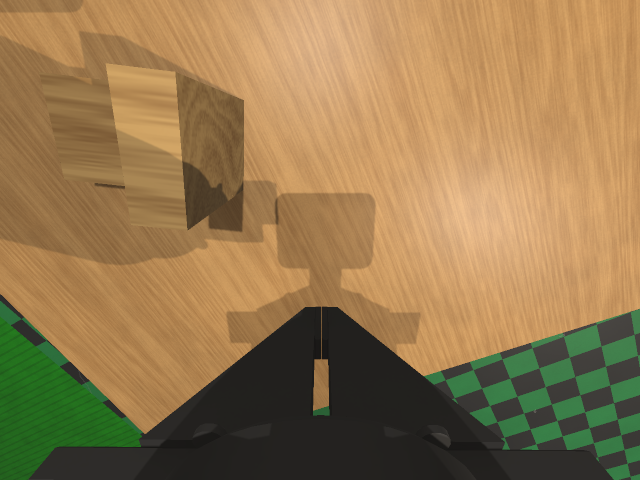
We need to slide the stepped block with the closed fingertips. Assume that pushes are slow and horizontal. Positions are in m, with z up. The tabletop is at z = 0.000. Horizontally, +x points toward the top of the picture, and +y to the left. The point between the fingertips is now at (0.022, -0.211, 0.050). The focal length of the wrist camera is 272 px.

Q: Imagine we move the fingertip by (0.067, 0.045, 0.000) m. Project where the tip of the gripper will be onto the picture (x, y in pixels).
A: (161, 118)

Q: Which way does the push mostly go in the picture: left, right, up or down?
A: up

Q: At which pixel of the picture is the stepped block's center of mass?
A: (165, 142)

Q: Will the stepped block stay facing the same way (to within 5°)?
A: No

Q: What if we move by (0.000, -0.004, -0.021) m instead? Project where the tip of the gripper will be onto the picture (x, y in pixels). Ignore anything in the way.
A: (330, 286)

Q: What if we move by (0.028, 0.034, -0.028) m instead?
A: (241, 220)
